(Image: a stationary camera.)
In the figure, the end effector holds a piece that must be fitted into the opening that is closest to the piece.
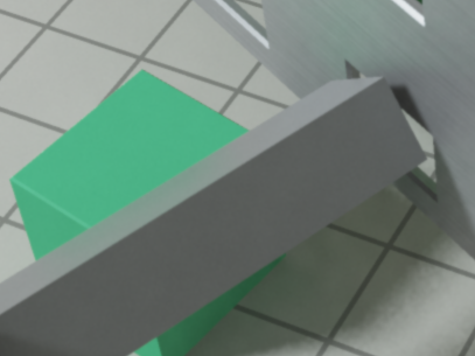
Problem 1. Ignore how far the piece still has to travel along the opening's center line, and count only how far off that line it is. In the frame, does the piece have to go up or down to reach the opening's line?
It has to go down in the frame.

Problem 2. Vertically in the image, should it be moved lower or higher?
Lower

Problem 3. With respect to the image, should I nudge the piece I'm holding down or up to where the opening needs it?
down

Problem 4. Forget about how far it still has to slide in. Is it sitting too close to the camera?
Yes

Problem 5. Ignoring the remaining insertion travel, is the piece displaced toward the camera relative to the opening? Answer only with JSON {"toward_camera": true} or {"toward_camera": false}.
{"toward_camera": true}

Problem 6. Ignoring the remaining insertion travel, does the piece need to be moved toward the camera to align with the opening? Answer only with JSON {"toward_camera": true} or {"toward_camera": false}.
{"toward_camera": false}

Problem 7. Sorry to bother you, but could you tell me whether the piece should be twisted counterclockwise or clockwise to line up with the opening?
Clockwise

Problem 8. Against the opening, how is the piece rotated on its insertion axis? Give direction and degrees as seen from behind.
Anticlockwise 41°

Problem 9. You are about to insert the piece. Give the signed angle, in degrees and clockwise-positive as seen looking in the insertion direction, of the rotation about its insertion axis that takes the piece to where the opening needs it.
+41°
